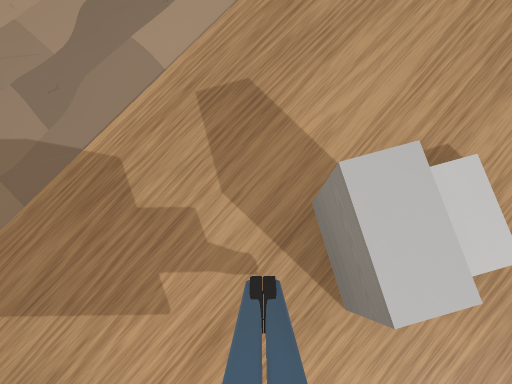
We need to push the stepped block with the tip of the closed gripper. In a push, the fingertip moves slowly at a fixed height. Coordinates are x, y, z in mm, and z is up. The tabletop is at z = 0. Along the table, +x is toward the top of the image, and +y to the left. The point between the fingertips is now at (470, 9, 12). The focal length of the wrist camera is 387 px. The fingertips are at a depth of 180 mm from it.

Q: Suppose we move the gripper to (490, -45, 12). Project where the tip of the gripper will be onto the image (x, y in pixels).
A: (377, 240)

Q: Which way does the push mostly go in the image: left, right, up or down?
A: right

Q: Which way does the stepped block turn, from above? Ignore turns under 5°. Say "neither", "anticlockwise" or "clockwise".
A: neither

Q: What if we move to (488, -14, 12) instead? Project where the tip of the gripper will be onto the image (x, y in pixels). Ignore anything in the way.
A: (312, 244)
